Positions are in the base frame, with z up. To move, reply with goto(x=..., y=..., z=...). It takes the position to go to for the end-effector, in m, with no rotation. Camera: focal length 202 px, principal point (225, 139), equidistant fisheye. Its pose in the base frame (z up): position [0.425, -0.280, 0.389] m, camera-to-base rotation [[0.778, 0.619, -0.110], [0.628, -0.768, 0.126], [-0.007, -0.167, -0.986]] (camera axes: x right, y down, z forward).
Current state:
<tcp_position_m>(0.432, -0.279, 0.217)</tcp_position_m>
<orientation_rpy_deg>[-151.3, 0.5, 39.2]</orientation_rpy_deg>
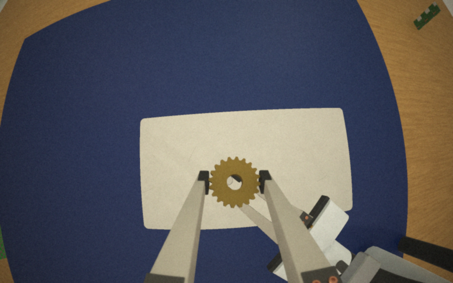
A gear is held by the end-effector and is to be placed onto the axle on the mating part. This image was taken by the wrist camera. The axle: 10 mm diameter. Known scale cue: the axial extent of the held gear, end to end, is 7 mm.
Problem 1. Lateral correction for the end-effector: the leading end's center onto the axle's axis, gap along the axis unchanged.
goto(x=0.427, y=-0.281, z=0.217)
